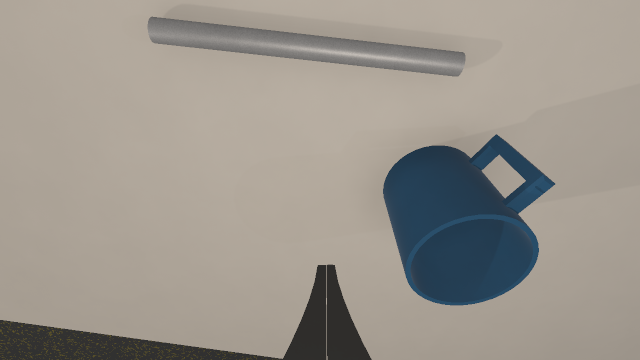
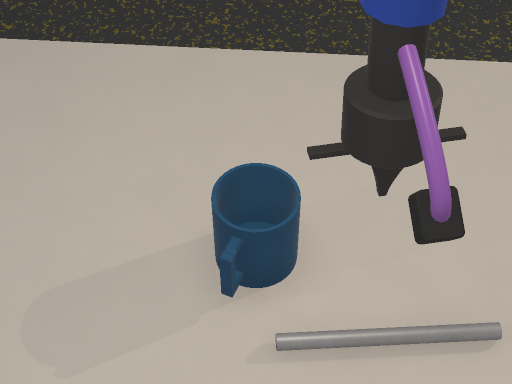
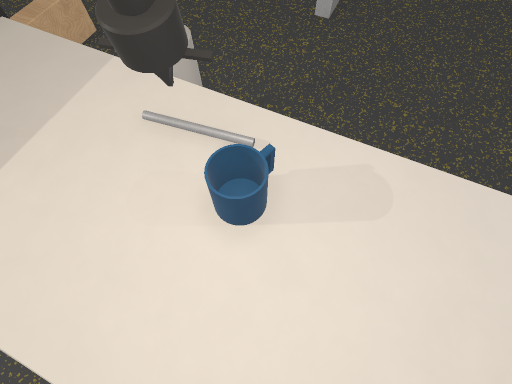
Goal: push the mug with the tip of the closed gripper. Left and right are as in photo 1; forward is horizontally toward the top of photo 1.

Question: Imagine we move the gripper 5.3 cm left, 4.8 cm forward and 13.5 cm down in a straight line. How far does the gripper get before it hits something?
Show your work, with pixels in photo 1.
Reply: Path of the gripper's tip: [326, 269] to [246, 61]
Height above the table: 16.1 cm to 2.6 cm
Nothing is in the way.
Answer: All the way
